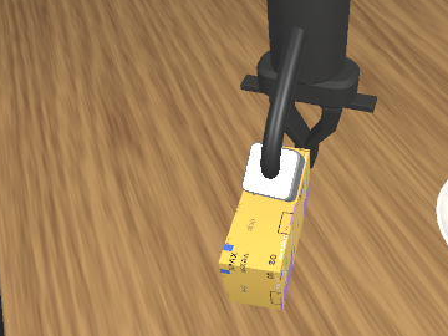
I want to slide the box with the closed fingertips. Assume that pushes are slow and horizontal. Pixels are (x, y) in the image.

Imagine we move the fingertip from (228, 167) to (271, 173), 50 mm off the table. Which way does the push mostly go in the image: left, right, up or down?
right

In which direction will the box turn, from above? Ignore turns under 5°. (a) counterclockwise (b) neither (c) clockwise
c
